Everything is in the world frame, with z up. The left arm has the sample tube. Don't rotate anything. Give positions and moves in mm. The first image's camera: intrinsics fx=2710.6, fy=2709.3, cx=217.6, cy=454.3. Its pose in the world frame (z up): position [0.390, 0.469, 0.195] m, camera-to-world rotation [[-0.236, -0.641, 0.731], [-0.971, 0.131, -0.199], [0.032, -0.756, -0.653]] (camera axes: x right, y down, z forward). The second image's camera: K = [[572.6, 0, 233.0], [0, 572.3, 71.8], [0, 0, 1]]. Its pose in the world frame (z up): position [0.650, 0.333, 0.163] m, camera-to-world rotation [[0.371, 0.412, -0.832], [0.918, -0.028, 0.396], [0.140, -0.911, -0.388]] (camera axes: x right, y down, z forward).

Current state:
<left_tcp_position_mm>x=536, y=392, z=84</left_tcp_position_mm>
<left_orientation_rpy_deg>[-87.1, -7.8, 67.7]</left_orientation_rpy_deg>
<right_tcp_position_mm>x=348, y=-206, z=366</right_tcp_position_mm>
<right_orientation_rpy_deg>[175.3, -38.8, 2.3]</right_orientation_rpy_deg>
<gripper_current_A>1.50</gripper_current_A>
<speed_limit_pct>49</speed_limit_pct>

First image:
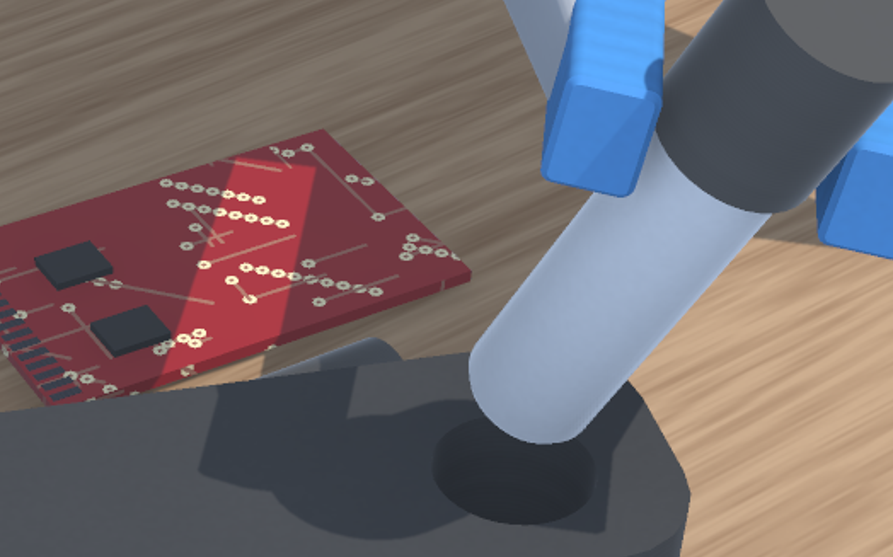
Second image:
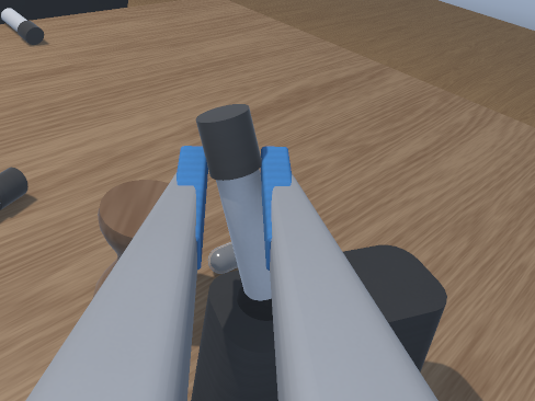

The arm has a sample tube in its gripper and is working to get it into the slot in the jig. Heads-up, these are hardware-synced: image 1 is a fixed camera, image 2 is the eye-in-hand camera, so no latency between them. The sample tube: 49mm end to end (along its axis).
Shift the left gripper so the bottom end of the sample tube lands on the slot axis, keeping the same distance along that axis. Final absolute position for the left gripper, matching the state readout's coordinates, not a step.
x=534, y=393, z=84
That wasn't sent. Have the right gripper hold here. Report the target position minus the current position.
x=0, y=0, z=0
